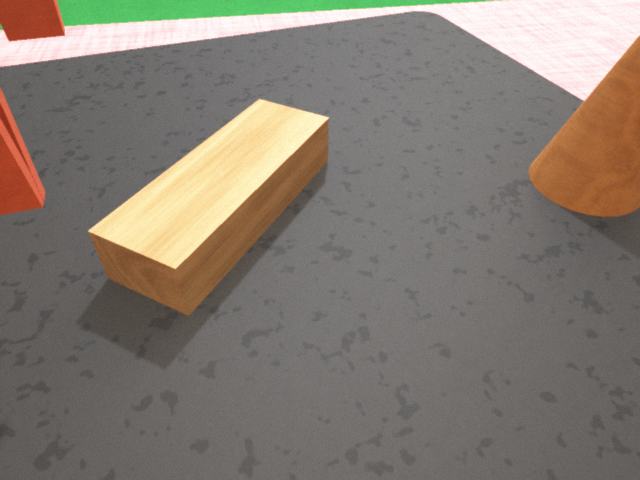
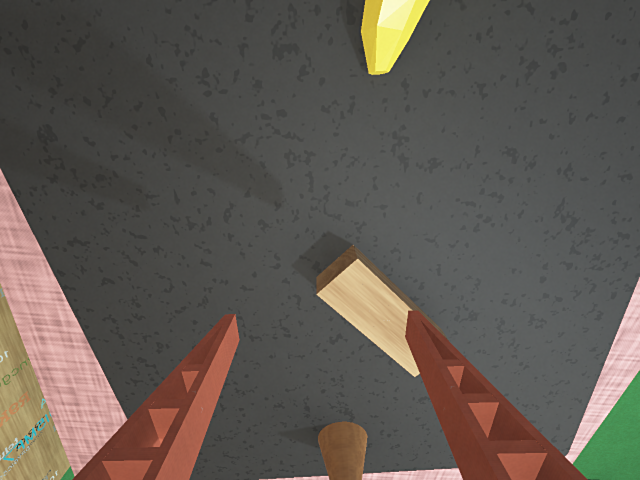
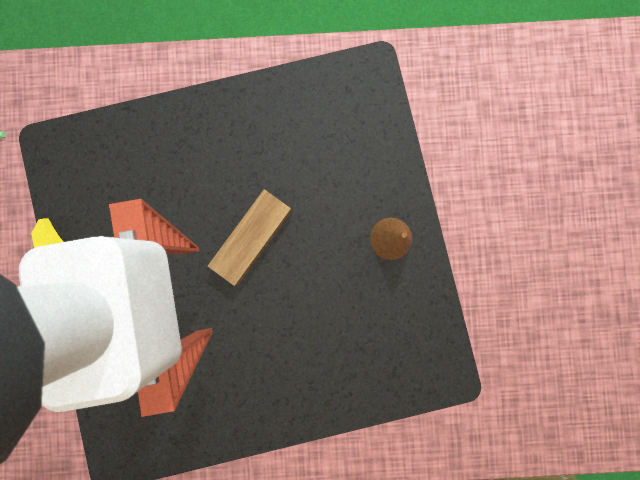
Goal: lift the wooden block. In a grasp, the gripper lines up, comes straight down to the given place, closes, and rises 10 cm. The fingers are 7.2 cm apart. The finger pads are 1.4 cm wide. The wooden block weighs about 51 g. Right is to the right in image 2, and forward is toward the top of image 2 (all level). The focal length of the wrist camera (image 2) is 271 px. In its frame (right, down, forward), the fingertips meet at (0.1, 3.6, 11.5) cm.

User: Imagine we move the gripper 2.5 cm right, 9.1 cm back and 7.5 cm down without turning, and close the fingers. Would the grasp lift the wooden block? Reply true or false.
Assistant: false

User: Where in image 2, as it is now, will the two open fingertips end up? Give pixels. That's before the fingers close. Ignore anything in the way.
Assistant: (307, 356) and (396, 355)
